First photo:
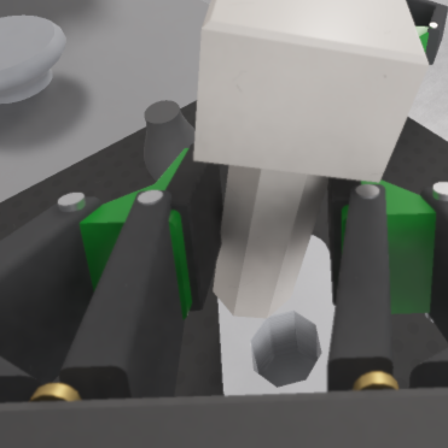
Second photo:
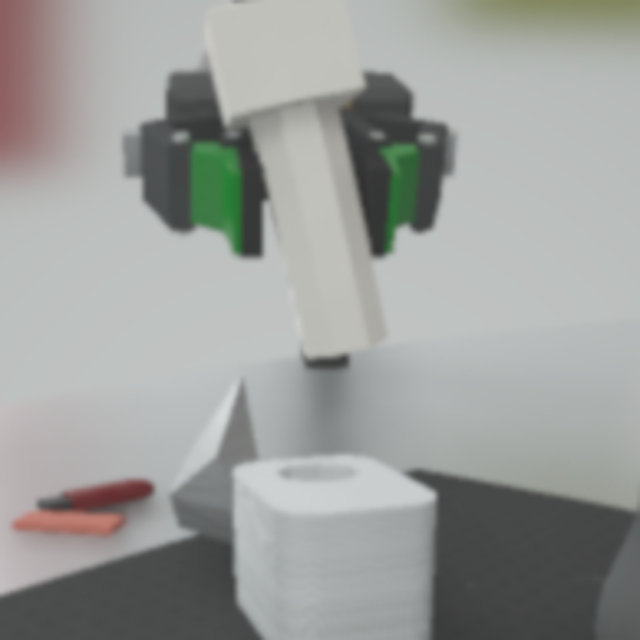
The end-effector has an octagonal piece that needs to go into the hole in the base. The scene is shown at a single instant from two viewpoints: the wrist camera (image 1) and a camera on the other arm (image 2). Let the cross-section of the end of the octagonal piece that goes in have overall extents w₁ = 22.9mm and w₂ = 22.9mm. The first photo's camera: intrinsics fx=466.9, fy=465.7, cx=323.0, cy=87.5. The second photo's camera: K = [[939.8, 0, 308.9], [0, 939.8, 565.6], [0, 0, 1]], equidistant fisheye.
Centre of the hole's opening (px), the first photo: (285, 346)
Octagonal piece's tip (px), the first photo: (253, 279)
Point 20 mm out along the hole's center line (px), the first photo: (281, 320)
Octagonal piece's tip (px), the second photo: (345, 345)
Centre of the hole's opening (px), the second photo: (317, 472)
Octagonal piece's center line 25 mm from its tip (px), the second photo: (326, 259)
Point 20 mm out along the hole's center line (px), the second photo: (317, 404)
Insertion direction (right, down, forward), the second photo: [0.01, 0.95, 0.33]
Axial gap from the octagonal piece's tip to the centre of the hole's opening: 37 mm
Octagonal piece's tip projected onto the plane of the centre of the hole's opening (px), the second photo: (345, 475)
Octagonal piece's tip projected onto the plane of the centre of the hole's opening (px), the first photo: (264, 332)

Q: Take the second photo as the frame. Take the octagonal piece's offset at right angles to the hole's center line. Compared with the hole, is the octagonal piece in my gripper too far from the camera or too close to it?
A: It's too close to the camera.

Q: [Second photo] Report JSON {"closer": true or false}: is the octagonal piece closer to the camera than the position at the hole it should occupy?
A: {"closer": true}

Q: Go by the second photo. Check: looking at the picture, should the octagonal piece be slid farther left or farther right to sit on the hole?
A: Farther left

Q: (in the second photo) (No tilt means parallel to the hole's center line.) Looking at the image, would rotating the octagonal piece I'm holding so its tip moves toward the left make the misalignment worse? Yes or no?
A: No

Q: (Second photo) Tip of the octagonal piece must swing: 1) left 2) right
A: 1

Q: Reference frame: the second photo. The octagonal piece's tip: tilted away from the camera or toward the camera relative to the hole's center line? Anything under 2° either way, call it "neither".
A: Away

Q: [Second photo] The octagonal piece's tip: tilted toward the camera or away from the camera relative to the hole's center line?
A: Away

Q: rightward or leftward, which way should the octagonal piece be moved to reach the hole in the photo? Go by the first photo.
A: rightward

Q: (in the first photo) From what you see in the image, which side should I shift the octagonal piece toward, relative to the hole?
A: The right
